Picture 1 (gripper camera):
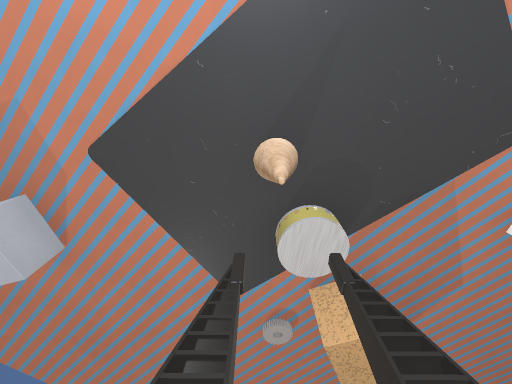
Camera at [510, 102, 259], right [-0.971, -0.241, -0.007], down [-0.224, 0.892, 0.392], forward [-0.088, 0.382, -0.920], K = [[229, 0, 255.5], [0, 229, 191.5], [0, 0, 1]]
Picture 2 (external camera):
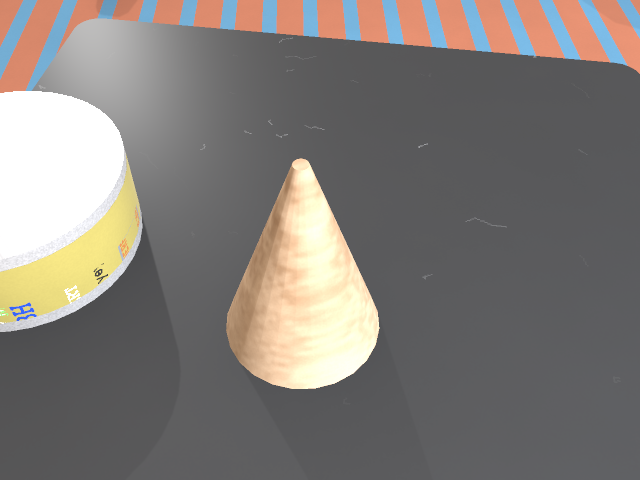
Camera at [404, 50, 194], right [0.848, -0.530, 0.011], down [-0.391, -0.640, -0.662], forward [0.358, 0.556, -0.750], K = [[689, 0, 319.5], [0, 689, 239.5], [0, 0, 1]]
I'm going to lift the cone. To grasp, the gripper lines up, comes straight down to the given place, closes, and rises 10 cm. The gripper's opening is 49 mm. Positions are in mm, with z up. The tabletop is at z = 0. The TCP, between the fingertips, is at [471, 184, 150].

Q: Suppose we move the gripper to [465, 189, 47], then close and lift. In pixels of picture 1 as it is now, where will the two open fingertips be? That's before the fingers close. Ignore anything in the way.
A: [255, 196] and [303, 196]

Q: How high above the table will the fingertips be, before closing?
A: 47 mm

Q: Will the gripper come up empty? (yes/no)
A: yes

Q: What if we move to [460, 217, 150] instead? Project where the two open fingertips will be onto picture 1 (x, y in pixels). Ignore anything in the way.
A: [250, 301] and [326, 301]

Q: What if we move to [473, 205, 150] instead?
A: [235, 283] and [314, 284]

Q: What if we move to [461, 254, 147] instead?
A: [237, 332] and [305, 333]

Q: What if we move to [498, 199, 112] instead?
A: [208, 233] and [273, 233]
